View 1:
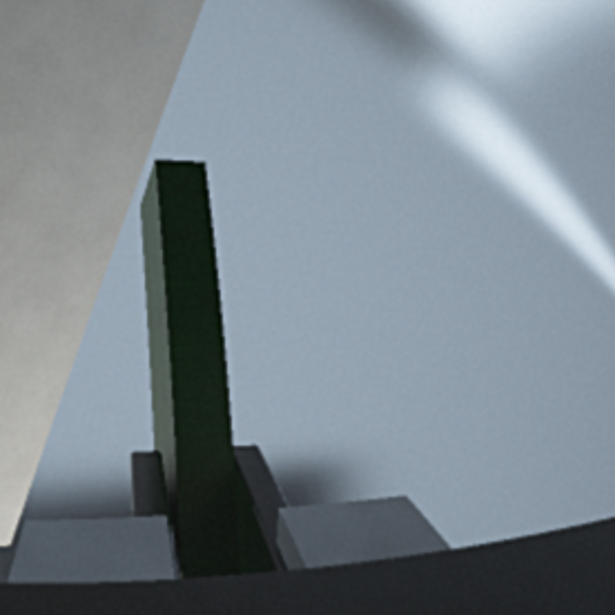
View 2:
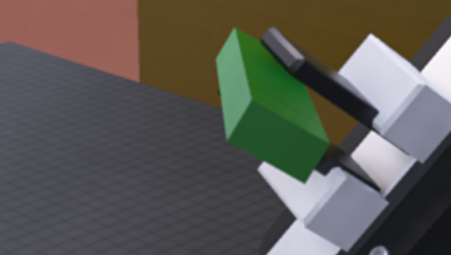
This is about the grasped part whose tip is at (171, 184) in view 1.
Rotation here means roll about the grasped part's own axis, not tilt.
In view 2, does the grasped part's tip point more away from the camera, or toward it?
Toward
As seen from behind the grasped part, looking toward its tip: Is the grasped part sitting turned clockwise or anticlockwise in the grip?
Clockwise
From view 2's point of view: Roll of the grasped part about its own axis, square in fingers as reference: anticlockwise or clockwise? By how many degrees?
Anticlockwise, 9 deg
